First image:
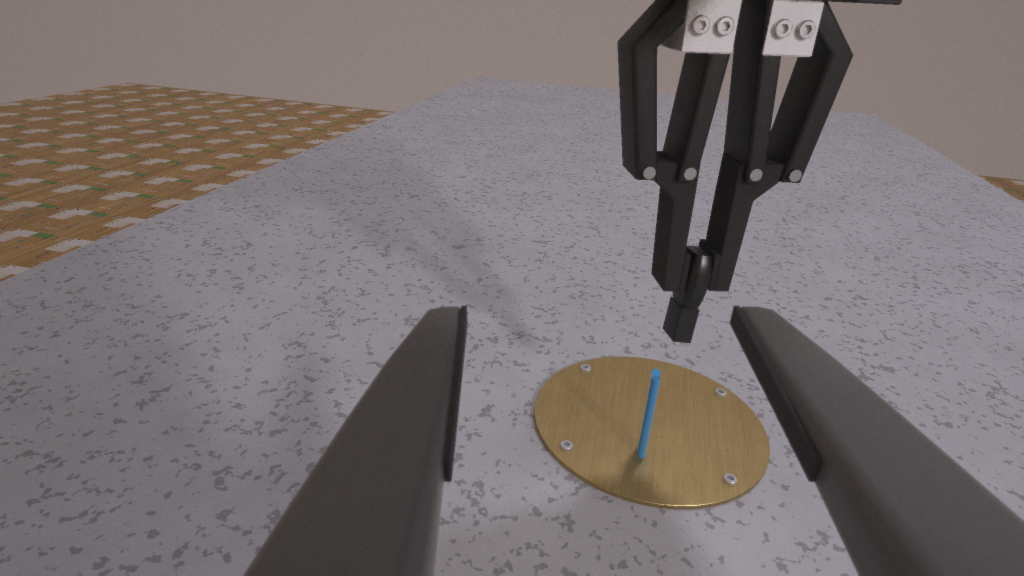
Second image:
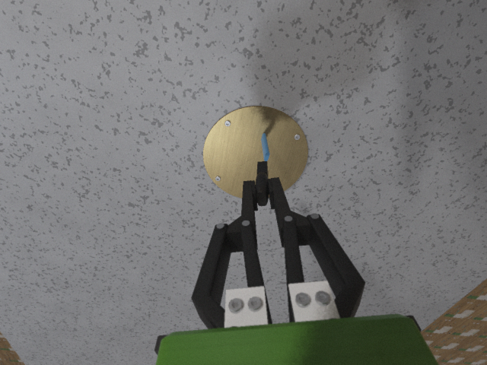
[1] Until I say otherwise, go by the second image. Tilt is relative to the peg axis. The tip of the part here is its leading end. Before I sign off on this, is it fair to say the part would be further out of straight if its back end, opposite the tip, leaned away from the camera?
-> Yes
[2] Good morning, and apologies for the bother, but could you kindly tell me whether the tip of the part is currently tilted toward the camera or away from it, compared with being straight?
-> Toward
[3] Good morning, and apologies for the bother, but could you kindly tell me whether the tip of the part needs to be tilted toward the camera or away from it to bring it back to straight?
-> Away
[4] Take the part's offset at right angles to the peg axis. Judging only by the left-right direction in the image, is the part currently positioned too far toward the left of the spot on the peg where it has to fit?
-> Yes
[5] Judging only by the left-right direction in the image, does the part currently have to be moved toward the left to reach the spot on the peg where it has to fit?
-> No
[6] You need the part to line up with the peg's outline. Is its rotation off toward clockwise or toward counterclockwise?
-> It's off toward counterclockwise.
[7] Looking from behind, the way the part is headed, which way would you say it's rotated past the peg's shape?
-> Counterclockwise.
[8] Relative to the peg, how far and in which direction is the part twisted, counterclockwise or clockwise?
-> It's twisted 19° counterclockwise.
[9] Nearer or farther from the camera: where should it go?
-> farther
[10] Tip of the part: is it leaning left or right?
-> Right.
